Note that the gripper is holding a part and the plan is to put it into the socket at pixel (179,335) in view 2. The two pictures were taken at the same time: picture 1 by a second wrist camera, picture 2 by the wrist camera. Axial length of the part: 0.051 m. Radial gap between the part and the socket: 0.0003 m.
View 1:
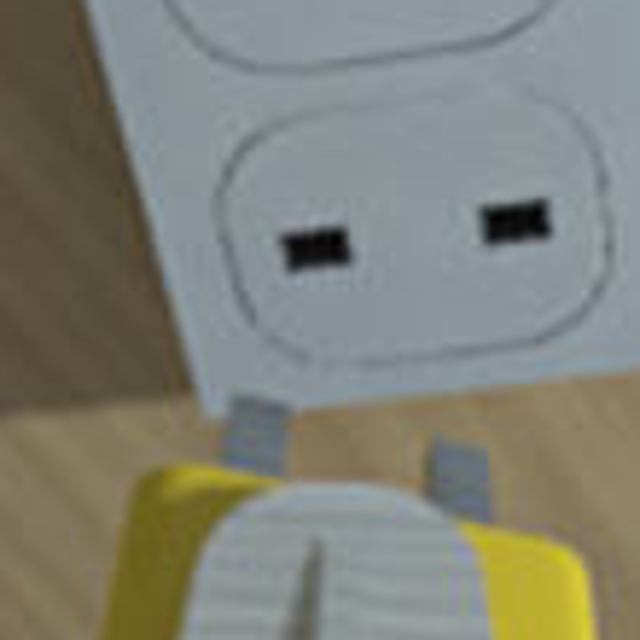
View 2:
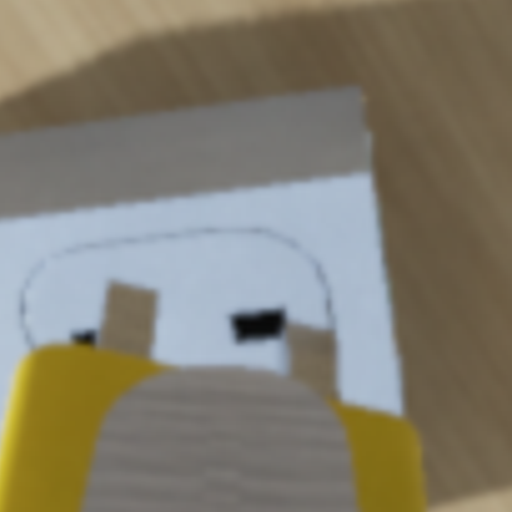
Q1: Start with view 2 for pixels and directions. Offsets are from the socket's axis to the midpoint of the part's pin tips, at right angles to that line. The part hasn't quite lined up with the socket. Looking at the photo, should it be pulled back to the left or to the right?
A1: It should be pulled back to the left.
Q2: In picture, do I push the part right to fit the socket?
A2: No
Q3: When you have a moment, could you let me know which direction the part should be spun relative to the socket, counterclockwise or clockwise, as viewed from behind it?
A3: Counterclockwise
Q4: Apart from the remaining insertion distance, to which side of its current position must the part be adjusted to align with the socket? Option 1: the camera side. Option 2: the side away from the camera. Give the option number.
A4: 2
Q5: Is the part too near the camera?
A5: Yes
